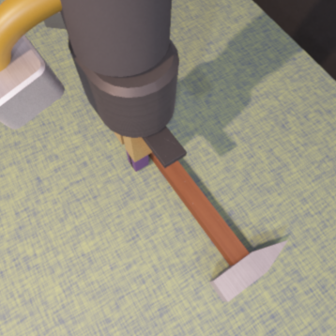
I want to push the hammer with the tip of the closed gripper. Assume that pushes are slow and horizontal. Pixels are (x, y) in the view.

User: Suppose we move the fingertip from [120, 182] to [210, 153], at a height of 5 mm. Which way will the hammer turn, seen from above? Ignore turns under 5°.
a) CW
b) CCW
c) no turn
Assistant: a
